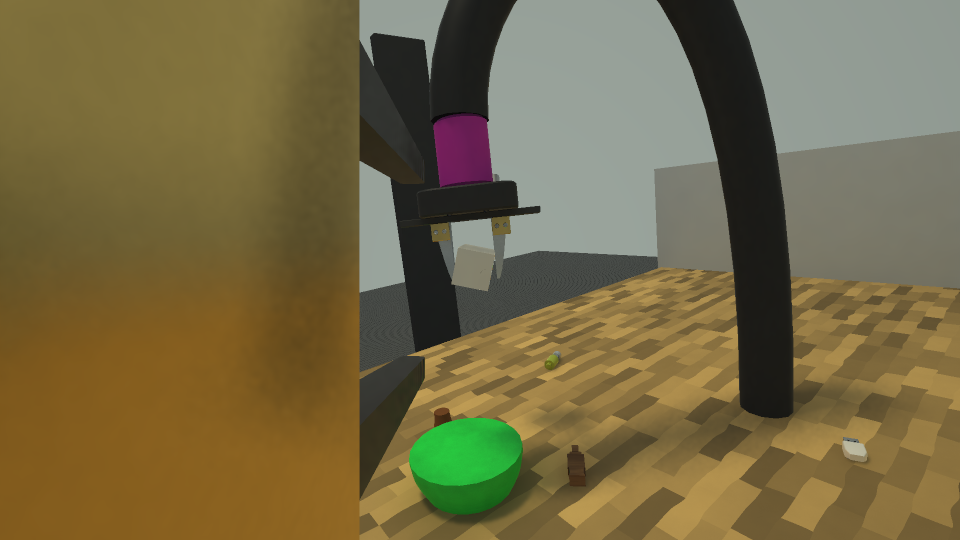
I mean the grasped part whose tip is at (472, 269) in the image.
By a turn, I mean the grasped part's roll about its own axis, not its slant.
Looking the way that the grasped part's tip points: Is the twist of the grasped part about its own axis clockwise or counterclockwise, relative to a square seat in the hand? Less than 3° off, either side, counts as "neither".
Counterclockwise

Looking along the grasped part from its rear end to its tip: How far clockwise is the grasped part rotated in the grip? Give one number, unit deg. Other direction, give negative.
-17

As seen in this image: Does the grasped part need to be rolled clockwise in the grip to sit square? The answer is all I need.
No

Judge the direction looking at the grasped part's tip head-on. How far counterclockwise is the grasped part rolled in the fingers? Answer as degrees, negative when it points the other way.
-17
